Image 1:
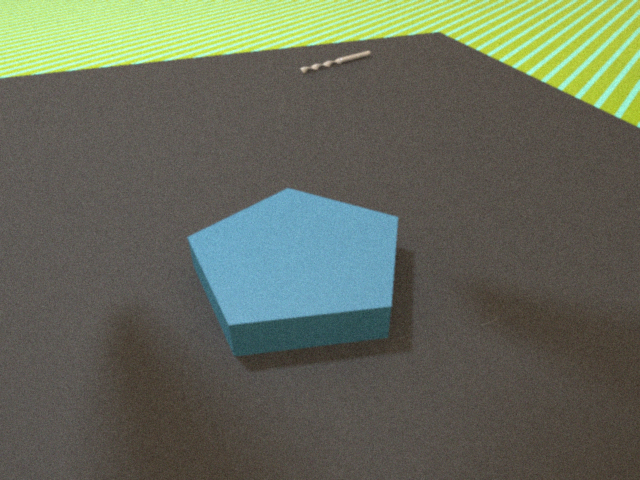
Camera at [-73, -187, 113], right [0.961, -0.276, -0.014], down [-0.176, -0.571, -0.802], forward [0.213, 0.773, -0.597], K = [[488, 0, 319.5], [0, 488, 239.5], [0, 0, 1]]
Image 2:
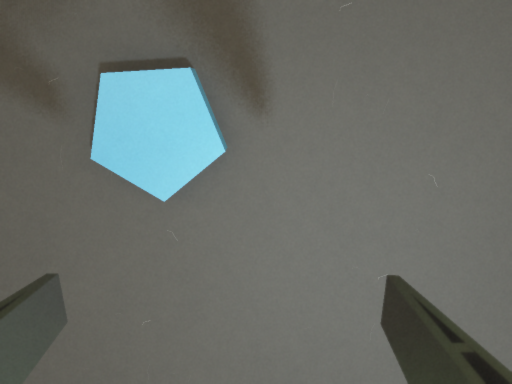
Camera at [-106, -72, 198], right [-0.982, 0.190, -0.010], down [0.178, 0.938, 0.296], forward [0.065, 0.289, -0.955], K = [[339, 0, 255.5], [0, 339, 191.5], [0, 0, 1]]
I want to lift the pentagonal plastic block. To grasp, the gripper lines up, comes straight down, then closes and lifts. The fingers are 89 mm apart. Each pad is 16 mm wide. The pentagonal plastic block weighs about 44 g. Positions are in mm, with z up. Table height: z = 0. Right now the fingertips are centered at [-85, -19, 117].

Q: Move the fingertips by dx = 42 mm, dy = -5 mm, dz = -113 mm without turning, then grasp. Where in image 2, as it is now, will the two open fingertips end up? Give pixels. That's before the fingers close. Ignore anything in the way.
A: [98, 190] and [246, 190]

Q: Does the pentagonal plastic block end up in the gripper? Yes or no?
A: No
